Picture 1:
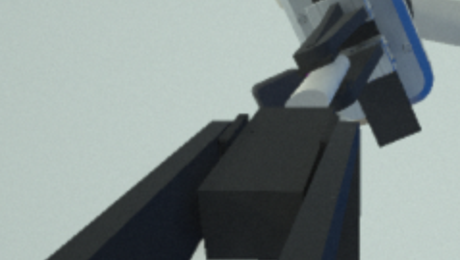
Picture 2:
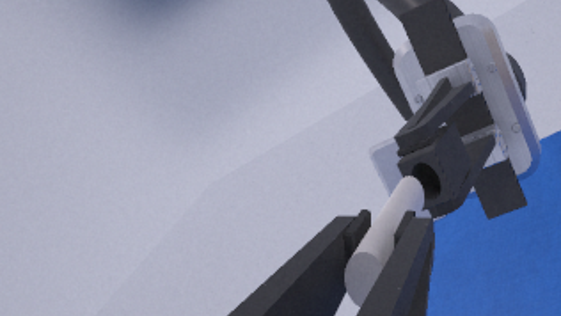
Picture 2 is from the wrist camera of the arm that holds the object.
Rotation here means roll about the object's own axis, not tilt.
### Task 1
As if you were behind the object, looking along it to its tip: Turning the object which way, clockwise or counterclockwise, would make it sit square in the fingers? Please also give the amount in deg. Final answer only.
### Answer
0.0°
